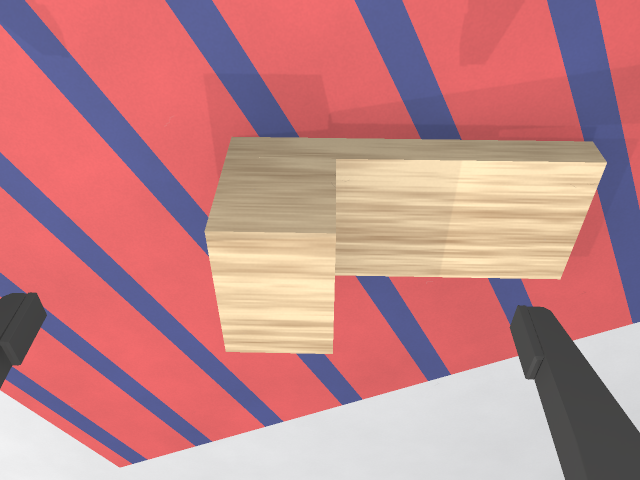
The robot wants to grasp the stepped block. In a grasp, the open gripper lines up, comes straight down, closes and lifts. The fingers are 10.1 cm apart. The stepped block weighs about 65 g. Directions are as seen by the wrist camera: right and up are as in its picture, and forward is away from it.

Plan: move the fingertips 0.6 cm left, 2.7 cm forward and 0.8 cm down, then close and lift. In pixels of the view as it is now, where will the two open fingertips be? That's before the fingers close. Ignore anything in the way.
[71, 320] and [454, 331]

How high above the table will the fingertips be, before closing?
5.2 cm

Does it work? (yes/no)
no
